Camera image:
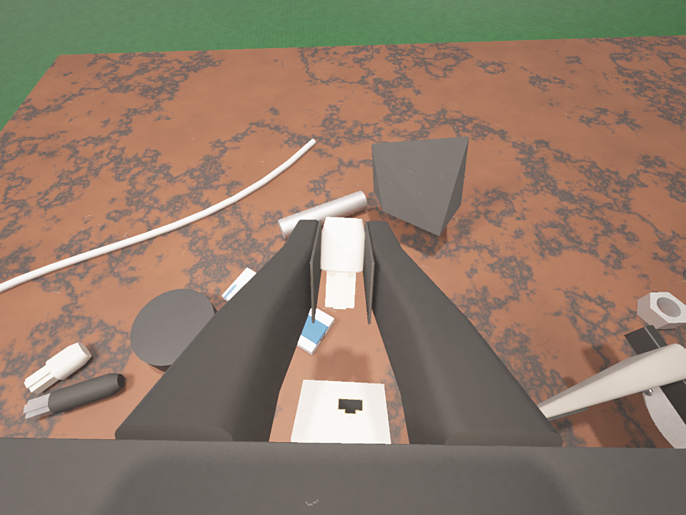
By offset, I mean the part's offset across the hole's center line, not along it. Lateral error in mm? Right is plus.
-7.1 mm
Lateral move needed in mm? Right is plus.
7.1 mm
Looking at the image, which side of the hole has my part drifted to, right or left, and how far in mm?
Left, 7.1 mm
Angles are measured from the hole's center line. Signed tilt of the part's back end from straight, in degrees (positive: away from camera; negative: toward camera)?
+14°
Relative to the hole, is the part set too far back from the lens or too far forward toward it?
Too far forward toward the lens, 7.3 mm.
